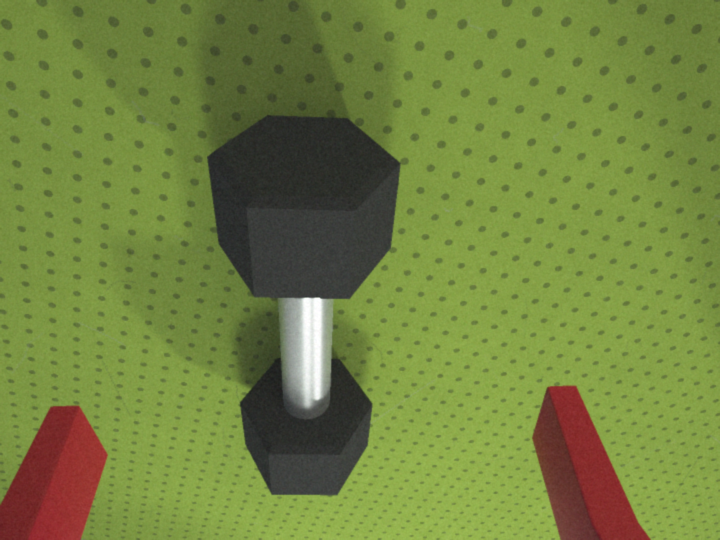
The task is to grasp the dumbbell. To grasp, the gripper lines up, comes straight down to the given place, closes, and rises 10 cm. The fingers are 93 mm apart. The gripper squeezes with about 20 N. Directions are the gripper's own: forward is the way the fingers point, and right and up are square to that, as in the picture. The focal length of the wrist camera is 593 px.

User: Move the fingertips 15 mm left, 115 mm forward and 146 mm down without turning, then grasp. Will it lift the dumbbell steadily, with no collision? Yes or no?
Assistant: No
